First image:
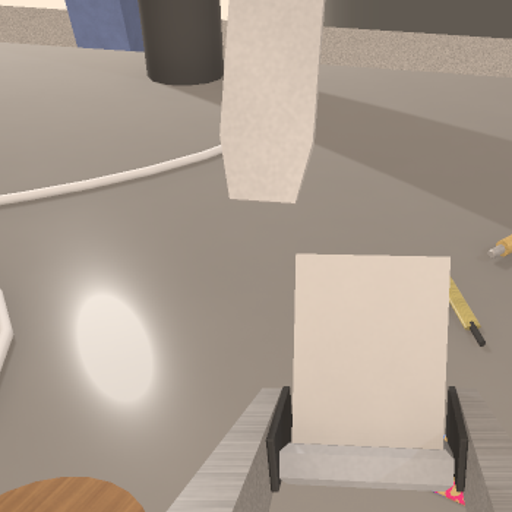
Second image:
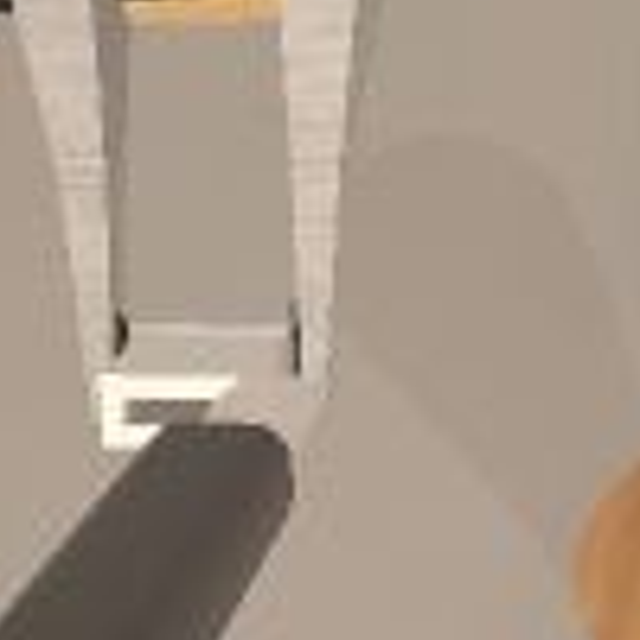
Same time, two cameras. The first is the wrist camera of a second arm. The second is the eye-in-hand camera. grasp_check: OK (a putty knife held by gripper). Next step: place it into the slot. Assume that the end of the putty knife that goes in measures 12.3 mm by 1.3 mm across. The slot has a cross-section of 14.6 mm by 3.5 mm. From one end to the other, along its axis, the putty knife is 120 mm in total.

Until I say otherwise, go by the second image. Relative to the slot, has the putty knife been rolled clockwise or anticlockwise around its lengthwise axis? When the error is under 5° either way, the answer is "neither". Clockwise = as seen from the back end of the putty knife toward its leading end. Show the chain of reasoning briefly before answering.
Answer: Across its leading end, its midline runs from (252, 378) to (321, 379)
Matched to the slot, that would run from (252, 377) to (321, 380)
So it's rolled about 1° anticlockwise
=> neither
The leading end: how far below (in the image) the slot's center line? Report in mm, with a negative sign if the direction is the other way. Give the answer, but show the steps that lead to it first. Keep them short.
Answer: Leading end at (286, 378), slot at (180, 413)
Gap along the axis ≈ 6.4 mm
Pushed straight in, it lands at (292, 367)
Its miss has a component of 52.8 px toward the top of the picture
Scale that way ≈ 7.53 px/mm
Offset = 52.8 / 7.53 = 7.0 mm
=> -7.0
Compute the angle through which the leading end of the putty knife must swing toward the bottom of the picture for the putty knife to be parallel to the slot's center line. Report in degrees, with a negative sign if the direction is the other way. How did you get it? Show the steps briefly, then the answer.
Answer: Leading end at (286, 378)
50 mm back along its center line: (205, 497)
If it were straight, that would be at (228, 485)
The difference has a component of 14.4 px toward the bottom of the picture
At about 9.26 px/mm, that's 14.4 / 9.26 = 1.6 mm
Its back end leans asin(1.6 / 50) = 2° that way, so its leading end points toward the top of the picture
=> 2
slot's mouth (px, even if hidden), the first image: (375, 260)
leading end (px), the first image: (262, 201)
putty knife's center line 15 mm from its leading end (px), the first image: (271, 85)
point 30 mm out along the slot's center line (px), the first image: (382, 41)
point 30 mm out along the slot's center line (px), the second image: (137, 473)
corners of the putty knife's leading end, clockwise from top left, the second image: (252, 375), (321, 377), (321, 382), (252, 380)
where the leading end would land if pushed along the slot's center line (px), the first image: (261, 251)
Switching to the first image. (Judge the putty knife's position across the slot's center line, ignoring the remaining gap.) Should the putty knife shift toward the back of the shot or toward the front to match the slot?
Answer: Toward the back
